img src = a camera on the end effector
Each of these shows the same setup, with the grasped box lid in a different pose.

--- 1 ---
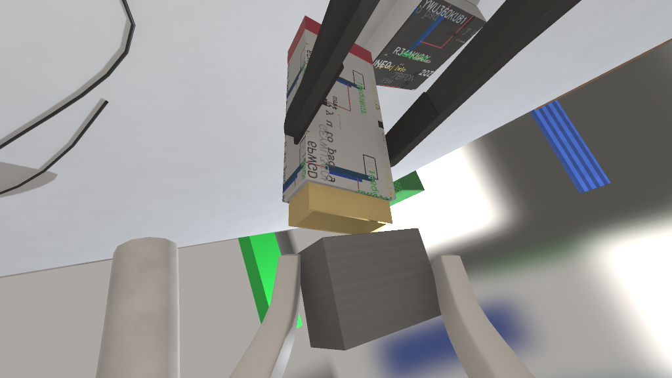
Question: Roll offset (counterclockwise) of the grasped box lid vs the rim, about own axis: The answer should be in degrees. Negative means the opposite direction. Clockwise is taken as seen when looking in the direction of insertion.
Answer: +3
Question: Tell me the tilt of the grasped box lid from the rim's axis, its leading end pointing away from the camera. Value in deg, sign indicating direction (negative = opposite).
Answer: -7
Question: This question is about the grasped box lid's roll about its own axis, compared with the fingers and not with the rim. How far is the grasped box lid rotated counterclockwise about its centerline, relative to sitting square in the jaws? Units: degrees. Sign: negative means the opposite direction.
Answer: -29
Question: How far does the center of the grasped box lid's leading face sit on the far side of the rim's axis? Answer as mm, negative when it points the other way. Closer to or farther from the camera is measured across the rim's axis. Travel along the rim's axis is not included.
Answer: -2.5
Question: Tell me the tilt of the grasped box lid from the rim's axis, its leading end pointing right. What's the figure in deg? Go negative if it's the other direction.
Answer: -9
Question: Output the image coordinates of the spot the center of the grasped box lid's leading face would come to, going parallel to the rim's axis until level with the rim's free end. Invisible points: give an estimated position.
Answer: (356, 221)
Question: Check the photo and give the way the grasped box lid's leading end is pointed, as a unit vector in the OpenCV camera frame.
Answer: [-0.21, -0.91, 0.35]

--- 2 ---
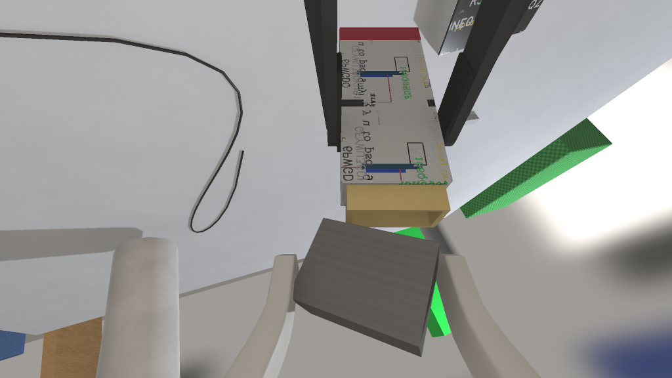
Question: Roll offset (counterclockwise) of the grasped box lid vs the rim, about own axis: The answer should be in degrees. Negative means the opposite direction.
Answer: +17
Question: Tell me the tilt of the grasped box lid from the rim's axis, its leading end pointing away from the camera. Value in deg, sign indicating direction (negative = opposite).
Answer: +8
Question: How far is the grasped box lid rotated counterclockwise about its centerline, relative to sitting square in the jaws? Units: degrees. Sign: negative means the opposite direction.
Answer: +17
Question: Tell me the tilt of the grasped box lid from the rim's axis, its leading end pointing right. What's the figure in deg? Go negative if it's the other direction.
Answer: +20
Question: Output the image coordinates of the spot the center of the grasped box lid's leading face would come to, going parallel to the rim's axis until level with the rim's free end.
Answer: (378, 219)
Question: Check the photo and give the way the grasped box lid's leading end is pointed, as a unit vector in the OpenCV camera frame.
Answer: [0.36, -0.80, 0.49]

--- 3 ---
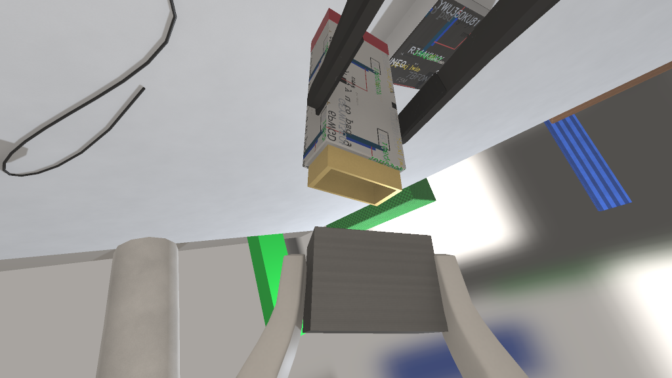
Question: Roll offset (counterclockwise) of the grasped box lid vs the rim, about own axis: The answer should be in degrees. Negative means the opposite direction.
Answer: +19
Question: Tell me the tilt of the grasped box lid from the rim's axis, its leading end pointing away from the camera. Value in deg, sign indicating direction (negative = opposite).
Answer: 0
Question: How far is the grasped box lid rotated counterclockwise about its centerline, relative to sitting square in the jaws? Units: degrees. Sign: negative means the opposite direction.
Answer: -12
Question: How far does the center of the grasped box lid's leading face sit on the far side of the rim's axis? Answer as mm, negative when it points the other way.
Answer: -3.5
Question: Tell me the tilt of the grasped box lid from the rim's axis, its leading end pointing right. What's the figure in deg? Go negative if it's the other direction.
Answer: 0
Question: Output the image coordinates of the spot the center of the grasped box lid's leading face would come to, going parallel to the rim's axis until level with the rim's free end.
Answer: (362, 184)
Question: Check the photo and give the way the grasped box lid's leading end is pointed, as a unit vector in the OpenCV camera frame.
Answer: [0.00, -0.87, 0.49]

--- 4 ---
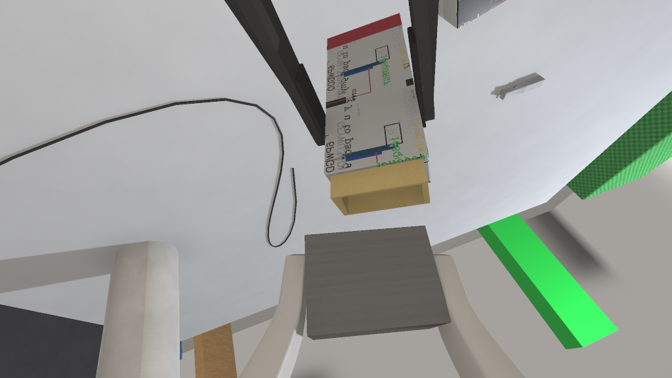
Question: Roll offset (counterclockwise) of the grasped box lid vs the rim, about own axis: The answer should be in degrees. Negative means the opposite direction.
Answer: -20
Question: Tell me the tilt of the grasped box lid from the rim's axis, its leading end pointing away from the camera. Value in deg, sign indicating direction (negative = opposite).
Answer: +1
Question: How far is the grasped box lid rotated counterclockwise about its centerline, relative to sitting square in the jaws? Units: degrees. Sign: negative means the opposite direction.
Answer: 0
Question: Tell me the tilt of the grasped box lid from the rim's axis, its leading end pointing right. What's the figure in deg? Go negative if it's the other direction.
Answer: -5
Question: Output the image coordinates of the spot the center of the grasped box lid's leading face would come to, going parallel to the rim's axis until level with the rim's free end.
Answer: (360, 201)
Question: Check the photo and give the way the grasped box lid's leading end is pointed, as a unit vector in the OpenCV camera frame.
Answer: [-0.08, -0.85, 0.52]
